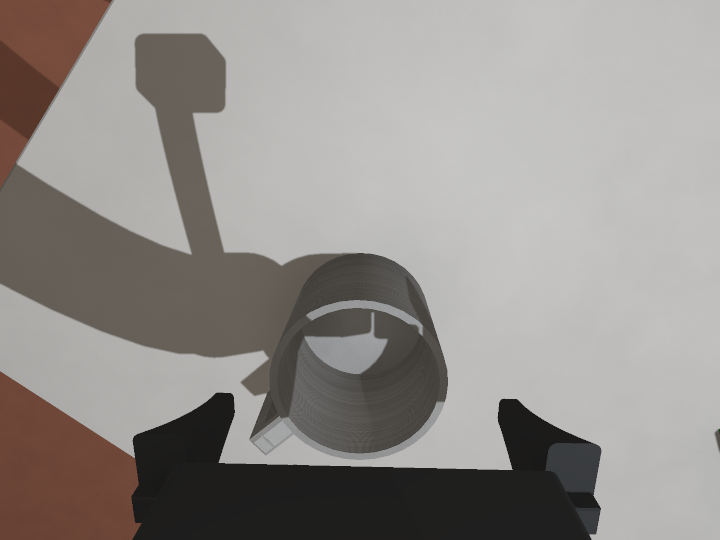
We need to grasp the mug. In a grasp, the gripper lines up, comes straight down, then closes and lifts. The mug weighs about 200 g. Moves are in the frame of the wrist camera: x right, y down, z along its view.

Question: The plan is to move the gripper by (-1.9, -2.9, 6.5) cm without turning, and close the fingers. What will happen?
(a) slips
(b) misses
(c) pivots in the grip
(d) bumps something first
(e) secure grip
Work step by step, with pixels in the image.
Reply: Open fingertips: (229, 308) and (419, 311)
Their height above the table: 5.1 cm
Way in: a finger hits the mug at (428, 330).
Answer: d
